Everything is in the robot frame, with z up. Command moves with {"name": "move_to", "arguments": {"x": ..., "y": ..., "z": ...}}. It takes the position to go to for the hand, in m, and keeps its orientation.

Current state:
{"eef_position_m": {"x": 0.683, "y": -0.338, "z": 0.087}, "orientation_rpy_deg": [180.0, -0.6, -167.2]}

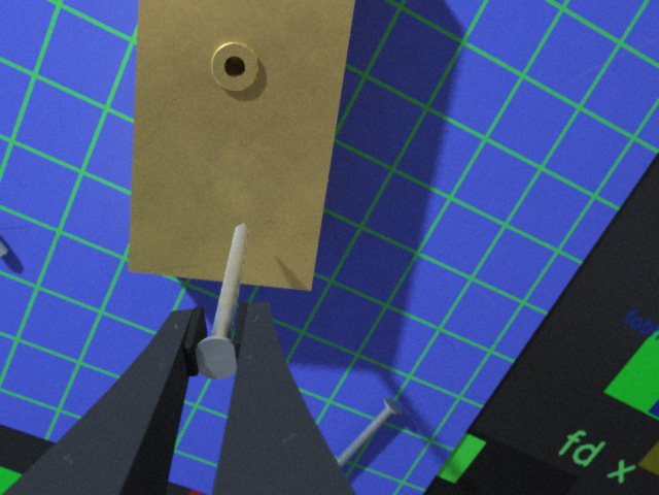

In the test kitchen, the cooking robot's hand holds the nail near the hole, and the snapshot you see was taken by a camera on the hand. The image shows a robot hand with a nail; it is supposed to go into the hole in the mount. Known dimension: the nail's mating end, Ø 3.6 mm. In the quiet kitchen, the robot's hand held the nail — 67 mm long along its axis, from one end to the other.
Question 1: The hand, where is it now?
{"x": 0.683, "y": -0.338, "z": 0.087}
